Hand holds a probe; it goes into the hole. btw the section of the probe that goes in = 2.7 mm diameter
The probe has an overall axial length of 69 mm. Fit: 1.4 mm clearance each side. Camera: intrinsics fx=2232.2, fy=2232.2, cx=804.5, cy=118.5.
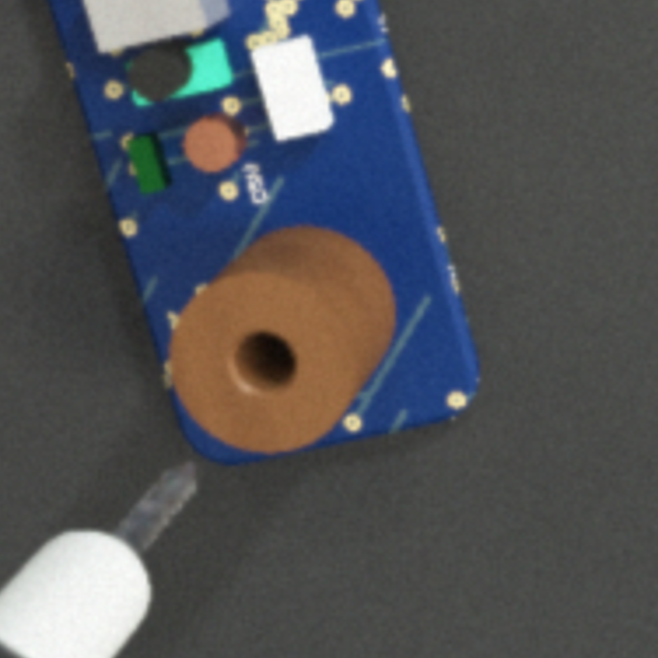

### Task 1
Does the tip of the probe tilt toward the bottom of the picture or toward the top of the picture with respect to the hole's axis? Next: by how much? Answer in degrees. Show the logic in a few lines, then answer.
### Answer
Tip at (194, 464)
30 mm back along its center line: (57, 624)
If it were straight, that would be at (60, 622)
The difference has a component of 1.9 px toward the bottom of the picture
At about 13.39 px/mm, that's 1.9 / 13.39 = 0.1 mm
Its rear end leans asin(0.1 / 30) = 0° that way
=> 0°
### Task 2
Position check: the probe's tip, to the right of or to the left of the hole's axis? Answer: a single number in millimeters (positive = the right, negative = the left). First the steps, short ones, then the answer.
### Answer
Tip at (194, 464), hole at (262, 363)
Gap along the axis ≈ 24.4 mm
Pushed straight in, it lands at (275, 368)
Its miss has a component of 13.0 px to the right
Scale that way ≈ 10.6 px/mm
Offset = 13.0 / 10.6 = 1.2 mm
=> 1.2
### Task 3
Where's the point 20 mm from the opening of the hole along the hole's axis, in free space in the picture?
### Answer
(196, 439)
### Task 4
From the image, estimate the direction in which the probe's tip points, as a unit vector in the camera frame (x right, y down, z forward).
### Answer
[0.05, -0.22, 0.97]
